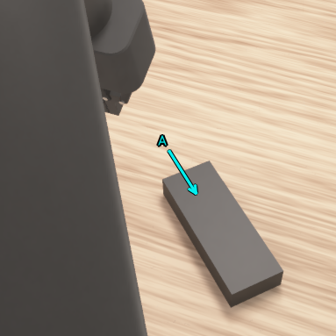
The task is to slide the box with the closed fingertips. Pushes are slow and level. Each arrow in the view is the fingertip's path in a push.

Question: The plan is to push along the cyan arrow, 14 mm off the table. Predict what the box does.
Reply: It slides along with almost no turn.
